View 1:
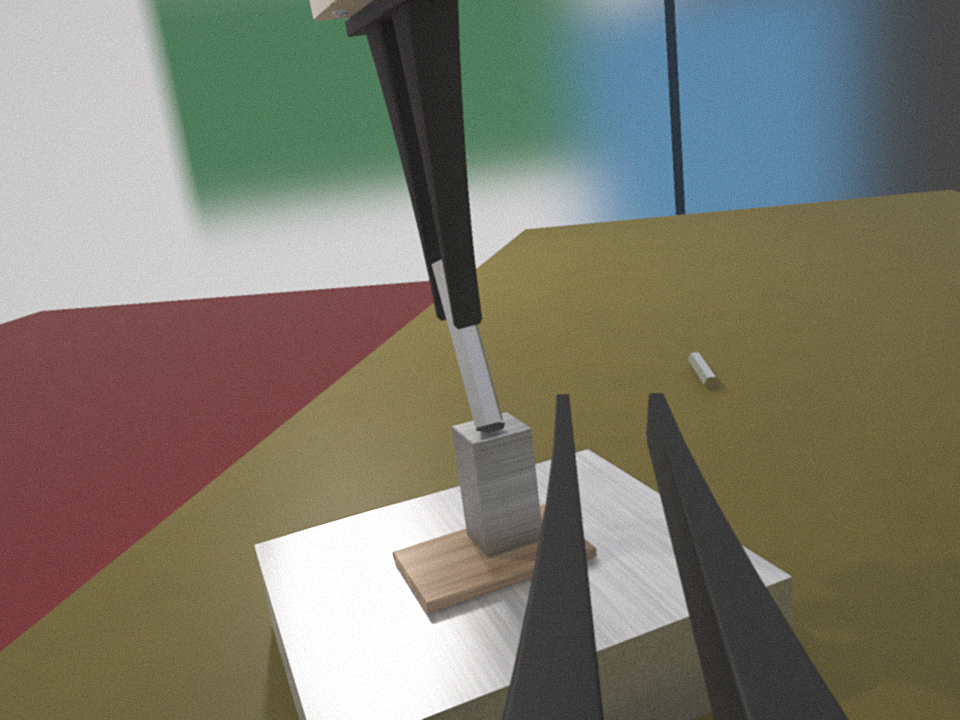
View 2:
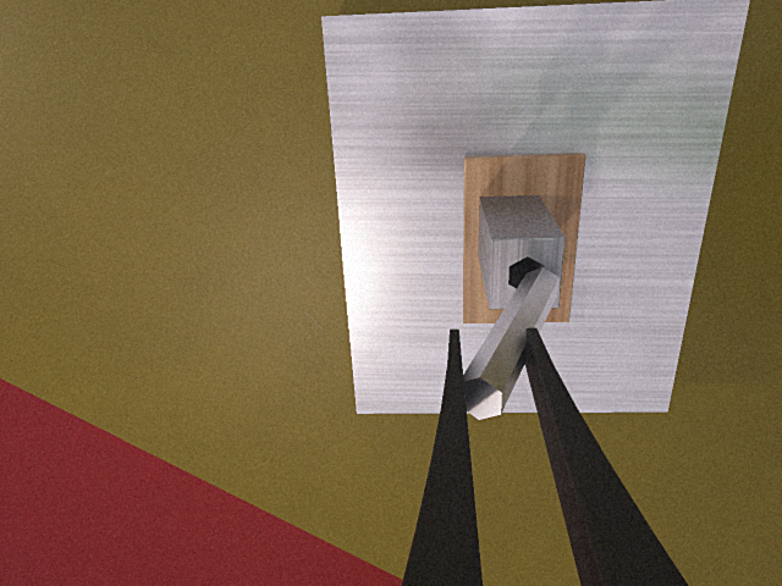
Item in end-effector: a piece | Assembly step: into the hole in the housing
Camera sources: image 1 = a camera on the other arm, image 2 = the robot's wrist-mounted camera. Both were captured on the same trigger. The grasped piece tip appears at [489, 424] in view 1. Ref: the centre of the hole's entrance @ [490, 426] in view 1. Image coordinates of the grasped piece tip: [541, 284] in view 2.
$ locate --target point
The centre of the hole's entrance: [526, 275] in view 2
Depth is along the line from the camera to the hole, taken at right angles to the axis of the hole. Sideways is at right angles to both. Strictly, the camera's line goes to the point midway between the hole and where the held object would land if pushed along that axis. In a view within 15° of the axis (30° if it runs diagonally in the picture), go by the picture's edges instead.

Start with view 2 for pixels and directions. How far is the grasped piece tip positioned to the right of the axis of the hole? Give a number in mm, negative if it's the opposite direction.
+3.3
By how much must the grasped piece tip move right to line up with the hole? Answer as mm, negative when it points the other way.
-3.3
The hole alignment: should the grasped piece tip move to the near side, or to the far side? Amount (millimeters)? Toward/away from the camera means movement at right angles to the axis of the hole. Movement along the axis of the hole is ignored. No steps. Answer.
near side, 3.3 mm
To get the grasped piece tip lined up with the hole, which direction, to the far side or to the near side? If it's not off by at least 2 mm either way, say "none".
near side
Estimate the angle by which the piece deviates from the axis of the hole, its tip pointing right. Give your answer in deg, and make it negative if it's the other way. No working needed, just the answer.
+20
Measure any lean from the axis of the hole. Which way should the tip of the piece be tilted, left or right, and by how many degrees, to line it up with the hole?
Left, 20 degrees
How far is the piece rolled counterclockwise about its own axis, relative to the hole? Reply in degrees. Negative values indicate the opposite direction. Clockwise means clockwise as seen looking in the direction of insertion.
0
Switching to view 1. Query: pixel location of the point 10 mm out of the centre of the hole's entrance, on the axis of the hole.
[487, 401]
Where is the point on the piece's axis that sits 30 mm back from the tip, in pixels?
[468, 345]
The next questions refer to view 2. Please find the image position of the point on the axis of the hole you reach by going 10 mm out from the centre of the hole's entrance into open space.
[531, 288]
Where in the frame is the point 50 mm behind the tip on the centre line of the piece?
[495, 368]
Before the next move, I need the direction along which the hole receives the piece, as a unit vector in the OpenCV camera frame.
[0.05, -0.44, 0.89]
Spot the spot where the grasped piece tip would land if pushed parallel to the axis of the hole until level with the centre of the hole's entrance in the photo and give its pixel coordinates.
[540, 280]
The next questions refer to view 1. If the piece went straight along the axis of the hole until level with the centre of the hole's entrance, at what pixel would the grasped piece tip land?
[490, 431]
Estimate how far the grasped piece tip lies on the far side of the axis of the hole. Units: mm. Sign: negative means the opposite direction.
-4.7
